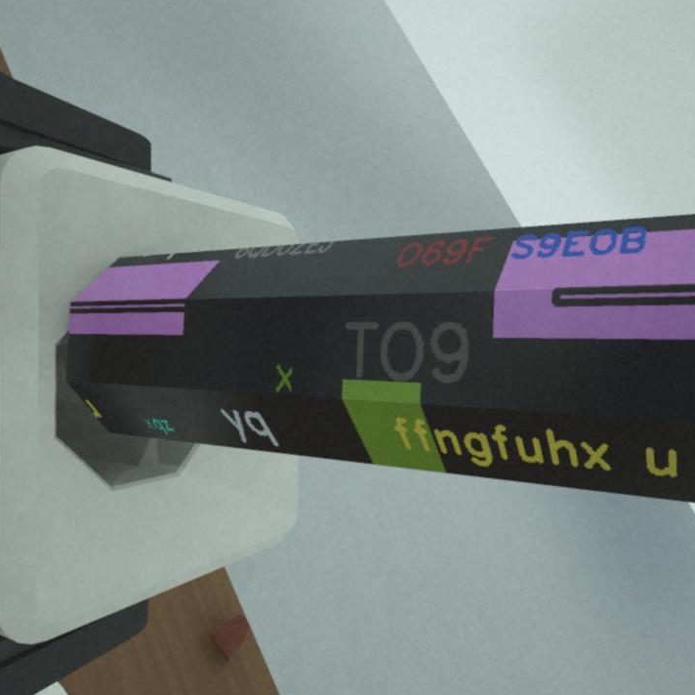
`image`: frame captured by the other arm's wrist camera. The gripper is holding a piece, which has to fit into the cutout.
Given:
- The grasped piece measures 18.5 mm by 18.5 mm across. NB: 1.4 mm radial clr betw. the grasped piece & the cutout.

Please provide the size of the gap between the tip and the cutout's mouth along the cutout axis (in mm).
0.6 mm
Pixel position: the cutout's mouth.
[148, 385]
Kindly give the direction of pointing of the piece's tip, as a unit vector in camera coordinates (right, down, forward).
[-0.88, -0.01, 0.47]
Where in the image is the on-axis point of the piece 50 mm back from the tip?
[627, 357]
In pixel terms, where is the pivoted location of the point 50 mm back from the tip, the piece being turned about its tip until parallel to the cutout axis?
[623, 353]
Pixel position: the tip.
[143, 346]
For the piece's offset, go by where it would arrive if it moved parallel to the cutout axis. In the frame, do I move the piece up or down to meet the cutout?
down
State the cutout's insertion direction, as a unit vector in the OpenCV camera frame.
[-0.86, -0.01, 0.52]
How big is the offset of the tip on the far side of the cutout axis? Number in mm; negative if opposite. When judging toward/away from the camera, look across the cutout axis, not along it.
-1.4
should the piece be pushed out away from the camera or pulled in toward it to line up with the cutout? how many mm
pushed out away from the camera, 1.4 mm
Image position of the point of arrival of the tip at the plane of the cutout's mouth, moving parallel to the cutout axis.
[139, 346]
